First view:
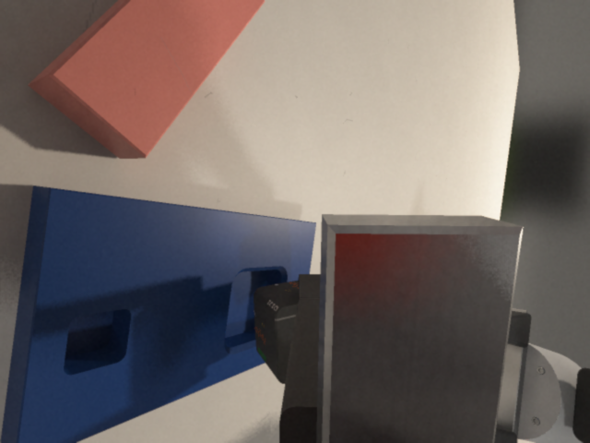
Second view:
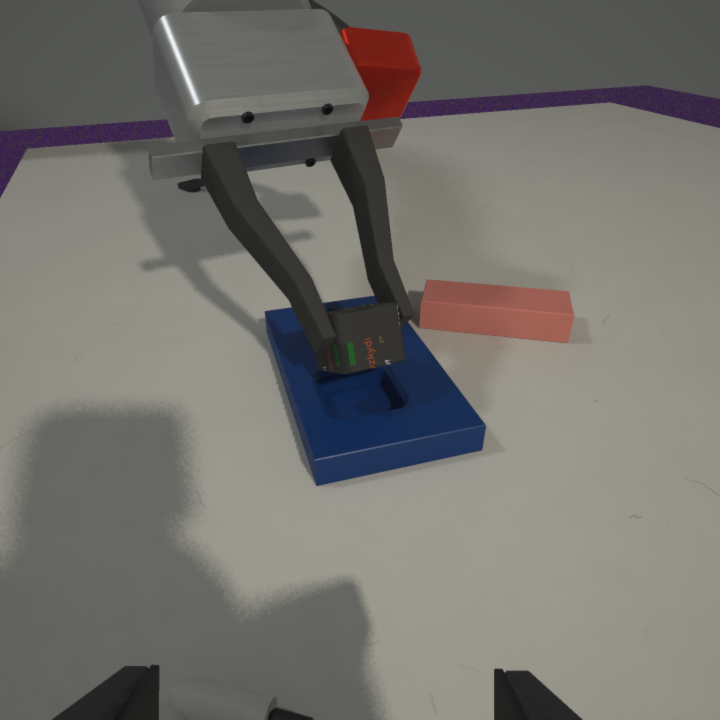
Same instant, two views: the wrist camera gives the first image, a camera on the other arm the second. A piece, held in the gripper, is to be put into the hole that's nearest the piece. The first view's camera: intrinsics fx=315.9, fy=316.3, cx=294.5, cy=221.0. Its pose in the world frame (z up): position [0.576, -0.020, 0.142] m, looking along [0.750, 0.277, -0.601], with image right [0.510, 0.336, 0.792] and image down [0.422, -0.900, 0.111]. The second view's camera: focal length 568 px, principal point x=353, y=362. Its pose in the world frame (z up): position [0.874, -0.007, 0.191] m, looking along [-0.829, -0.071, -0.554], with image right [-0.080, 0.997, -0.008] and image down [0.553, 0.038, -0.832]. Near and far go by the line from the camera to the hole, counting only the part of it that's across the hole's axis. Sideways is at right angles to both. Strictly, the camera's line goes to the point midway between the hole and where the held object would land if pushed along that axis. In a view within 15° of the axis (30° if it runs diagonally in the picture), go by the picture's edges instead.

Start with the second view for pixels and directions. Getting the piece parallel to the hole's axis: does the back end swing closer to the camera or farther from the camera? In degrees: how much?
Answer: Closer, 25°
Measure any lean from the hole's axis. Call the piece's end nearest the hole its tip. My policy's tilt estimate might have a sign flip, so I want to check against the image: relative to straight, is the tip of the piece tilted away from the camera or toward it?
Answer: The tip is tilted toward the camera.
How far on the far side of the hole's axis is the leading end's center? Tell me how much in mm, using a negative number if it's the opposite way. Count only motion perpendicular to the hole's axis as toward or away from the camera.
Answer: -2.4
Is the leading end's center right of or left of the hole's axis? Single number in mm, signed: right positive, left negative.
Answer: 0.8
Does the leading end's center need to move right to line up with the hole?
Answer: No
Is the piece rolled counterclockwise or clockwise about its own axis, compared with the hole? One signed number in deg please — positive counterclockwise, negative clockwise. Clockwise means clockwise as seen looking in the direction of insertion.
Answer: 12
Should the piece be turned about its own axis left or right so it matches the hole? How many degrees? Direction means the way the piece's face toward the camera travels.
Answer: Left, 12°
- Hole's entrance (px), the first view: x=259, y=307
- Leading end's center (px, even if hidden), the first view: x=286, y=314
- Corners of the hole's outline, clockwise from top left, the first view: x=237, y=273, x=286, y=269, x=277, y=335, x=226, y=352
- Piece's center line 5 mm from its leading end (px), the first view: x=291, y=319
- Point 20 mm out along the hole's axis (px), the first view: x=296, y=321
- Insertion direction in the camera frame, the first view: [-0.79, -0.11, 0.60]
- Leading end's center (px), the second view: x=361, y=364
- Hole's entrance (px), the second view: x=359, y=388
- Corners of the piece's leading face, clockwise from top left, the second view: x=317, y=369, x=374, y=356, x=407, y=360, x=345, y=374
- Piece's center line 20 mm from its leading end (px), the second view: x=353, y=314
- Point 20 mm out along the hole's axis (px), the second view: x=359, y=347
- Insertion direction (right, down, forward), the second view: [0.01, 0.83, 0.55]
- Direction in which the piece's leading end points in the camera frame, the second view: [0.15, 0.98, 0.15]
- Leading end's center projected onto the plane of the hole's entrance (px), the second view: x=361, y=391
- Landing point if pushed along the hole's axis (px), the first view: x=263, y=306
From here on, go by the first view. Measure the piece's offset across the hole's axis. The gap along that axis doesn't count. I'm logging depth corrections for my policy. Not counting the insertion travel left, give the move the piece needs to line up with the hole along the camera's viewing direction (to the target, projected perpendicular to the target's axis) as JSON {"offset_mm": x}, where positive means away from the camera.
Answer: {"offset_mm": -2.3}
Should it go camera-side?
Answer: Yes.
